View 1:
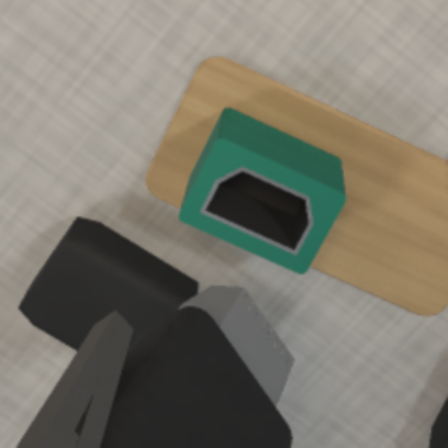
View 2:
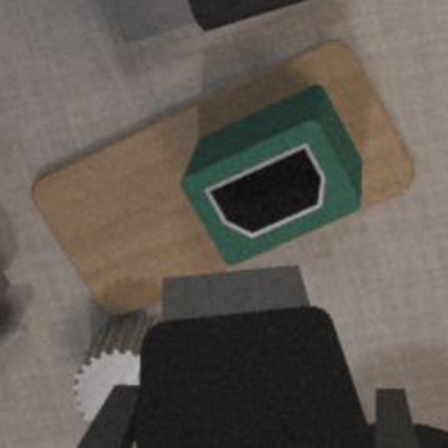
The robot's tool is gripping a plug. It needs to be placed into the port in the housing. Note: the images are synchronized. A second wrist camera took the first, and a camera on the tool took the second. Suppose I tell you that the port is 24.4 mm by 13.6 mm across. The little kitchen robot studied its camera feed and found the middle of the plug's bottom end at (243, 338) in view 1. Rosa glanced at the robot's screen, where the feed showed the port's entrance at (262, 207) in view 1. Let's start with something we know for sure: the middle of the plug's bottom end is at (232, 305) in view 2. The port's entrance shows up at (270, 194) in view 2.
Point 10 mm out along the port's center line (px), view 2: (265, 217)
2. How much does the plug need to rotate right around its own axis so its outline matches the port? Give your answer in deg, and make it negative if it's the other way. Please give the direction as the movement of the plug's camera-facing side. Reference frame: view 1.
-27
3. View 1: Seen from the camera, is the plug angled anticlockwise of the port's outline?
No
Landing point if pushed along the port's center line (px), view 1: (255, 220)
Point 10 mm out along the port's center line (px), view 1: (260, 228)
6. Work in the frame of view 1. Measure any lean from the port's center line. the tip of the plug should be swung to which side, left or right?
left
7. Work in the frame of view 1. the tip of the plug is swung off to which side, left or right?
right
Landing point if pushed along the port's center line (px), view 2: (262, 180)
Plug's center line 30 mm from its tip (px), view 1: (191, 432)
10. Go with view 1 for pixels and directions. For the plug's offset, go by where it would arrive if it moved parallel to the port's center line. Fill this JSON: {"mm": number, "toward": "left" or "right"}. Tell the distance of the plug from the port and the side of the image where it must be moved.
{"mm": 1.4, "toward": "right"}
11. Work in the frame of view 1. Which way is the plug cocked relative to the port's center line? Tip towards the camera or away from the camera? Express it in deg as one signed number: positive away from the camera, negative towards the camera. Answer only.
+5
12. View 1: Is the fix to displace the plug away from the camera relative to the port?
No
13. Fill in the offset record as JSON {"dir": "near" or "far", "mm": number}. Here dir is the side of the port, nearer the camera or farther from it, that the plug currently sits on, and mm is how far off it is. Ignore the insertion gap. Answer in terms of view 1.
{"dir": "far", "mm": 3.6}
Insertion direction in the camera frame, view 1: [0.02, -0.25, 0.97]
